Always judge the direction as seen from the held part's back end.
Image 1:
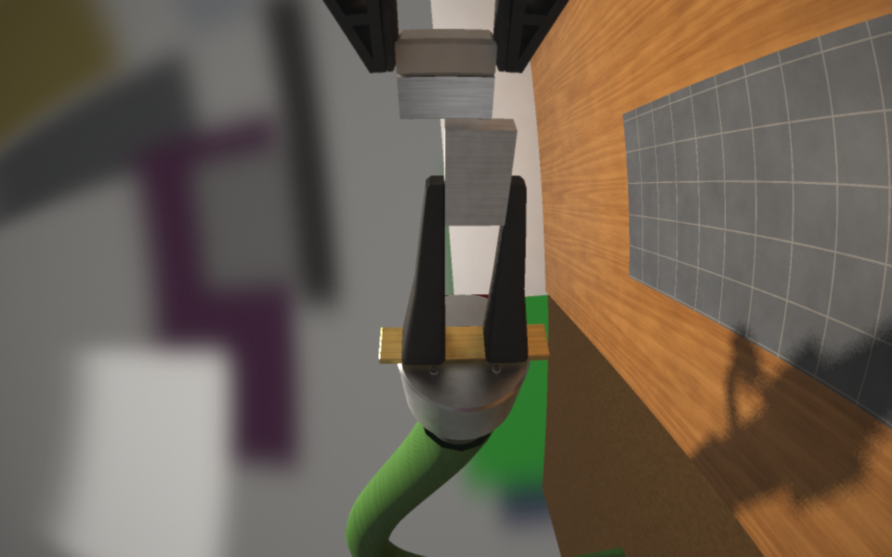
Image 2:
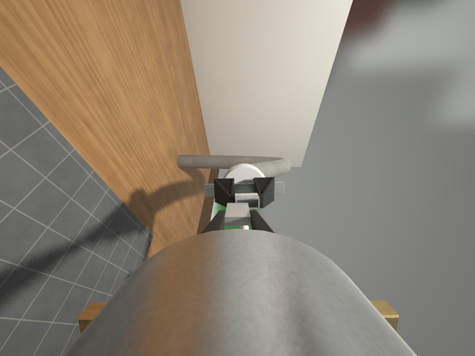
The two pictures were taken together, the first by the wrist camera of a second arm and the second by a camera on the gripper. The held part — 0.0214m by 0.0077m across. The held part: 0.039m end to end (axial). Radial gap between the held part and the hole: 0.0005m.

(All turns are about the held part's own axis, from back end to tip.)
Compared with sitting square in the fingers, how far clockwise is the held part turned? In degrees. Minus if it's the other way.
0
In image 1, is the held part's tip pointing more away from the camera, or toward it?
Toward
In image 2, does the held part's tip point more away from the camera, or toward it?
Away
